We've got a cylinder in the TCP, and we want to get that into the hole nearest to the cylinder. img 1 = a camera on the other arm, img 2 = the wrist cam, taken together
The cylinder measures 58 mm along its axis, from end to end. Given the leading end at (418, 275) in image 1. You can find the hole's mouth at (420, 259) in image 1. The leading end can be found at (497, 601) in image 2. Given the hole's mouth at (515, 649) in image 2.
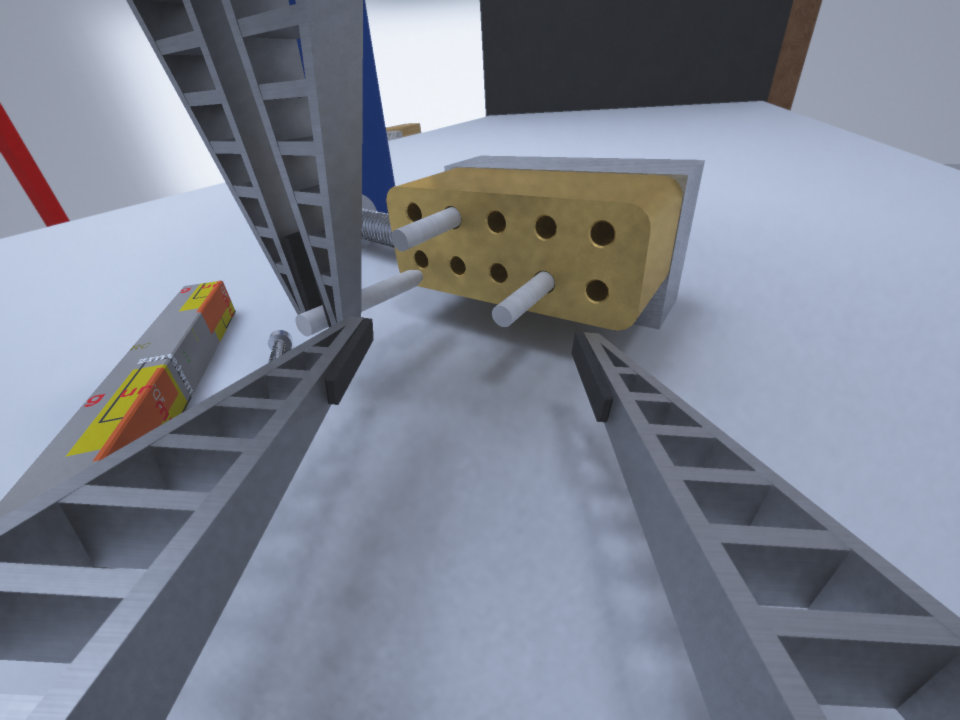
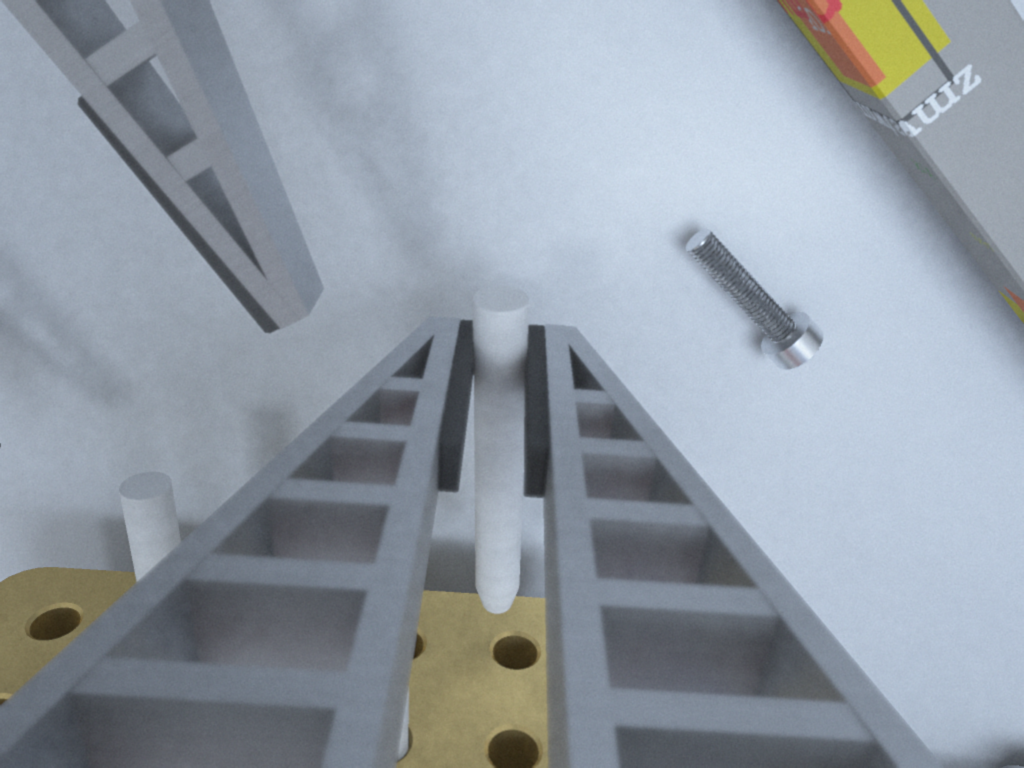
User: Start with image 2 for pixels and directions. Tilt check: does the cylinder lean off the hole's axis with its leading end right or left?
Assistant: Right
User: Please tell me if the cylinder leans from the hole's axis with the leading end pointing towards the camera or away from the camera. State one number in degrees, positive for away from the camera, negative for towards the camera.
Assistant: 5
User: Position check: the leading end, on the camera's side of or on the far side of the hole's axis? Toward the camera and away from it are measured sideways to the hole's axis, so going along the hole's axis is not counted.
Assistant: Far side
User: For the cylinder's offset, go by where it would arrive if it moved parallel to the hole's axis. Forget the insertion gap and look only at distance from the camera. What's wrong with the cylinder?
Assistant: Too far from the camera.
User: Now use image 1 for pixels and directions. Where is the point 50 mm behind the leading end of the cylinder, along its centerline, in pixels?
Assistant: (323, 316)
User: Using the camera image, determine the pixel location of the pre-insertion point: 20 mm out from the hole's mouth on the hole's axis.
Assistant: (387, 276)
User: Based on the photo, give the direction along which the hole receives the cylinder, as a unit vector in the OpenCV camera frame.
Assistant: [0.55, -0.48, 0.68]
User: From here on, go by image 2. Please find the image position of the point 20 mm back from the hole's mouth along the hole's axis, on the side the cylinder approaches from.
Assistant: (524, 557)
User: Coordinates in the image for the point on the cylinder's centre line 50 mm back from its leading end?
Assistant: (500, 350)
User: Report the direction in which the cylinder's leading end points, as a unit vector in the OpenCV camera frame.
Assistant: [-0.02, 0.83, 0.55]
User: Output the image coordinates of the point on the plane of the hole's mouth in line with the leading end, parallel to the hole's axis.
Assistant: (495, 629)
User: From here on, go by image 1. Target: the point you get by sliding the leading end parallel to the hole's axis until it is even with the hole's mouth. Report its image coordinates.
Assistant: (428, 270)
